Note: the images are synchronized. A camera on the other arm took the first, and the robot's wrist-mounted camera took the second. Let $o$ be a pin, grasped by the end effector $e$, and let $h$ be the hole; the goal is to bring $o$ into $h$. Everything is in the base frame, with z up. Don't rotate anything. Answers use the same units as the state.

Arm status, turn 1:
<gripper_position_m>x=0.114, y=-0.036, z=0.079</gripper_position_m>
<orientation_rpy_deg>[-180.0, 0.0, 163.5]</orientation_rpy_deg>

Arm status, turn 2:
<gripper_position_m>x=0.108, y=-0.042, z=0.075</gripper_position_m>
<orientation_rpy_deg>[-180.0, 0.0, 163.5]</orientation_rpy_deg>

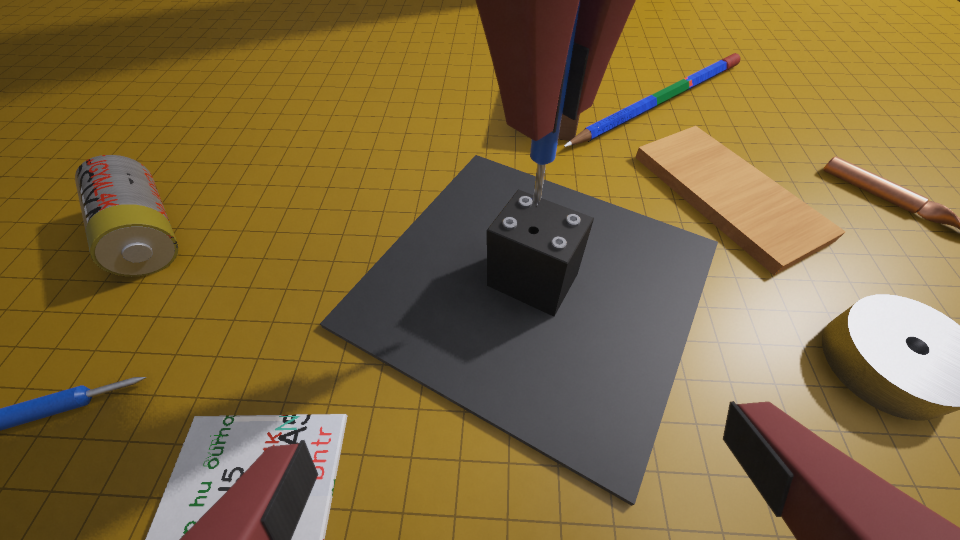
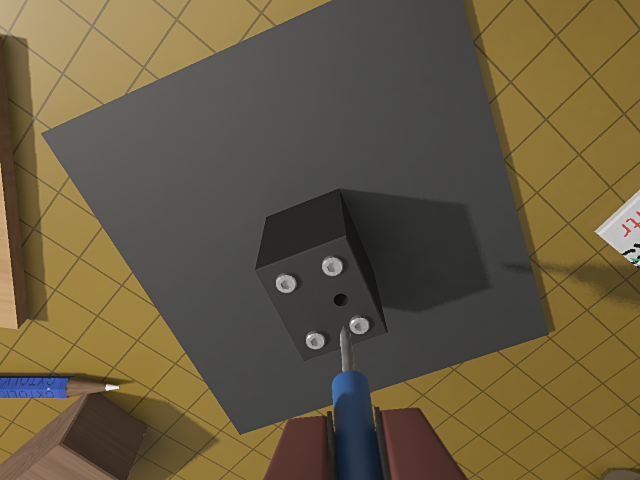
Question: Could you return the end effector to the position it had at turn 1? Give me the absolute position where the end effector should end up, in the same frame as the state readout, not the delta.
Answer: x=0.114, y=-0.036, z=0.079
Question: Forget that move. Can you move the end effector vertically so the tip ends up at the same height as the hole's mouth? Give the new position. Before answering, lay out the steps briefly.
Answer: Now at x=0.108, y=-0.042, z=0.075
Move by x=0.000, y=0.000, z=-0.010
x: 0.108 + 0.000 = 0.108
y: -0.042 + 0.000 = -0.042
z: 0.075 - 0.010 = 0.065
Answer: x=0.108, y=-0.042, z=0.065
